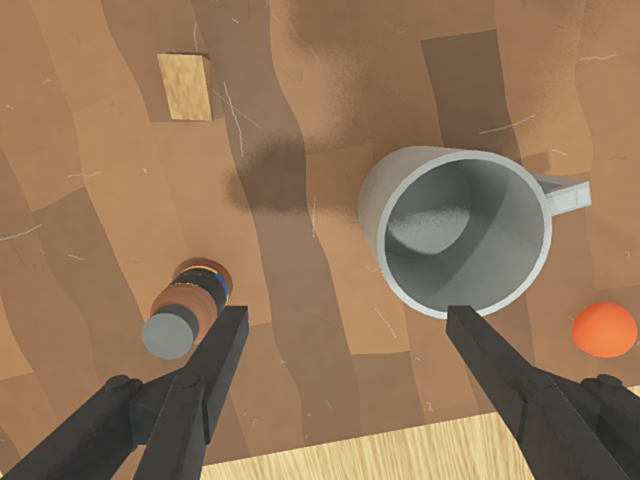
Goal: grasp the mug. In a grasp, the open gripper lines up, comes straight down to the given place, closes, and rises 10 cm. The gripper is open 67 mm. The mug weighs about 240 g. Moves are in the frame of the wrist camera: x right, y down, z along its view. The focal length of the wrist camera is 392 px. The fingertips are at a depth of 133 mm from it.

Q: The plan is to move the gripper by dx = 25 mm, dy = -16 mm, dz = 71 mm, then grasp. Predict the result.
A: It's held firmly, and lifts cleanly.
